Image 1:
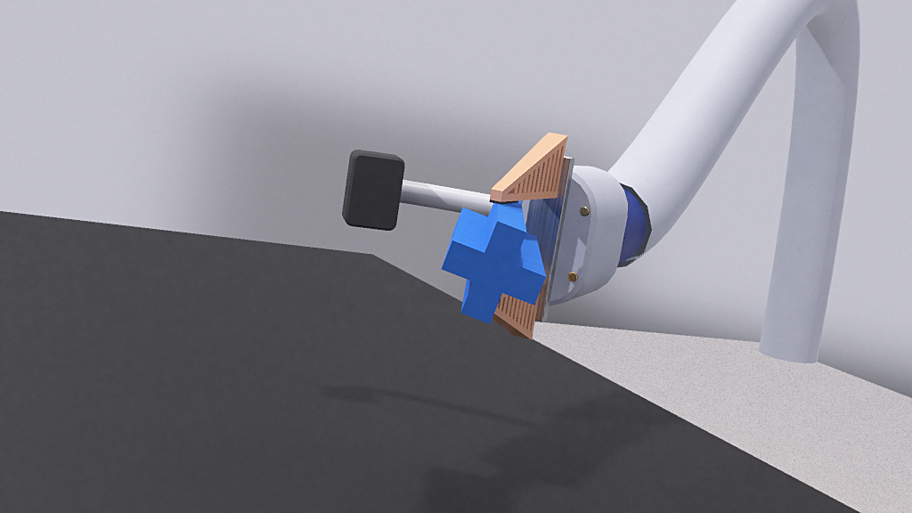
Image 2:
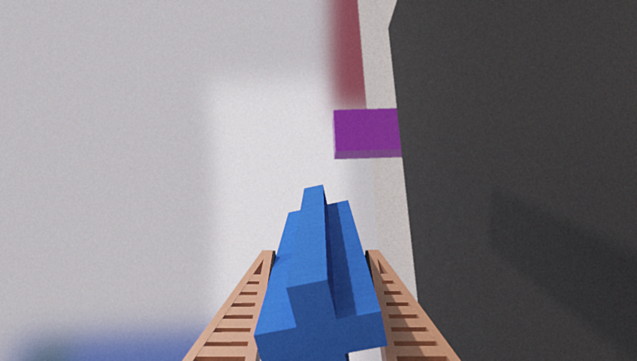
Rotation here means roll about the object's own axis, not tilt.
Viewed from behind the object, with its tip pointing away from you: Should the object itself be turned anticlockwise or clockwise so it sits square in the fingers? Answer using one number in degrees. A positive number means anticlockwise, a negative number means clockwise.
-12

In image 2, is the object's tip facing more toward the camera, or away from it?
Away

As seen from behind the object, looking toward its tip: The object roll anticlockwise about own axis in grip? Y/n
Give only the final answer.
Yes

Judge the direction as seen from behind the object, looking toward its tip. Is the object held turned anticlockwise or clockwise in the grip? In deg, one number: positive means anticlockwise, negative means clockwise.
12

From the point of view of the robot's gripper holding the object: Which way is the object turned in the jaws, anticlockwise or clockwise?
Anticlockwise

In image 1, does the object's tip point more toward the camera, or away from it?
Toward
